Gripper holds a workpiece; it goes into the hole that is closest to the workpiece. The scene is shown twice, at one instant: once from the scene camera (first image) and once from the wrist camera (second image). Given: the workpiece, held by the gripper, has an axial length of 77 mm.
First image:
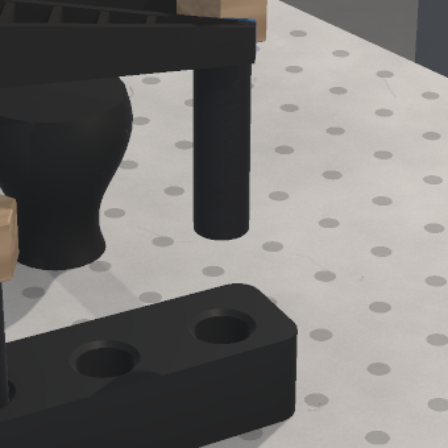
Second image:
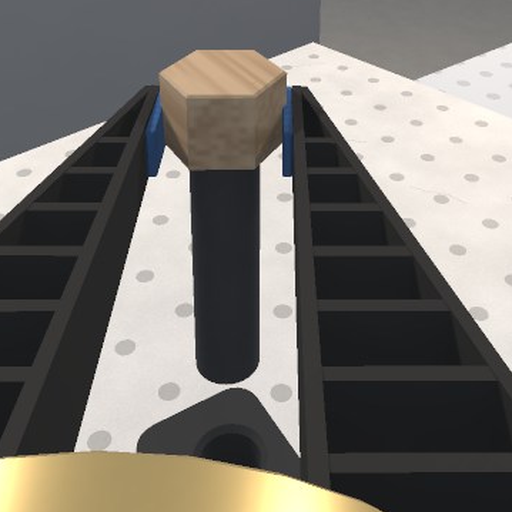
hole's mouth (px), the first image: x=222, y=326
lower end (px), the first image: x=221, y=227
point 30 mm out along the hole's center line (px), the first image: x=222, y=235
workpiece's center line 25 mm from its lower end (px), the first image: x=221, y=147
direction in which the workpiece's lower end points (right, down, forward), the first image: [-0.09, 0.86, 0.50]
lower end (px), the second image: x=227, y=358
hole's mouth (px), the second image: x=230, y=456
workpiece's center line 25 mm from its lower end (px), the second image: x=226, y=274
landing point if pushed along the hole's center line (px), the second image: x=230, y=458
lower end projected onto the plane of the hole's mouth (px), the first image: x=220, y=326
